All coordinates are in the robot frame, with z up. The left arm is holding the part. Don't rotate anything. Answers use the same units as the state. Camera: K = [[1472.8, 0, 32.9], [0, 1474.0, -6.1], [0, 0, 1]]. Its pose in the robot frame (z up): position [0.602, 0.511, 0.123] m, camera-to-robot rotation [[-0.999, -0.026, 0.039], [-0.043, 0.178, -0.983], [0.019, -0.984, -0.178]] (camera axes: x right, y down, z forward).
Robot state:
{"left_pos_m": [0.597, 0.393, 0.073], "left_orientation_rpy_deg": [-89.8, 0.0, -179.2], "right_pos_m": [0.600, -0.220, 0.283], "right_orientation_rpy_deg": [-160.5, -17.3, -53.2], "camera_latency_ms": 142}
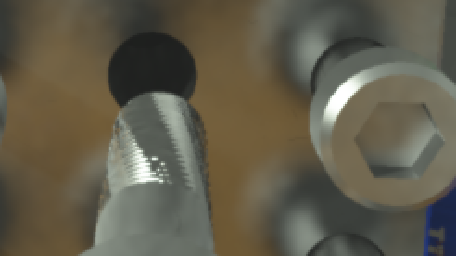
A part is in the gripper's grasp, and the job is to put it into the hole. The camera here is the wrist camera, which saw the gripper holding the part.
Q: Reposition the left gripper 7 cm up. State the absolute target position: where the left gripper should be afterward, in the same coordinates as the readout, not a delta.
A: [0.597, 0.393, 0.143]
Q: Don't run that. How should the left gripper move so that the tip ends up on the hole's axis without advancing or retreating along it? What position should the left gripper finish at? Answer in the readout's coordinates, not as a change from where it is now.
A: [0.597, 0.393, 0.076]
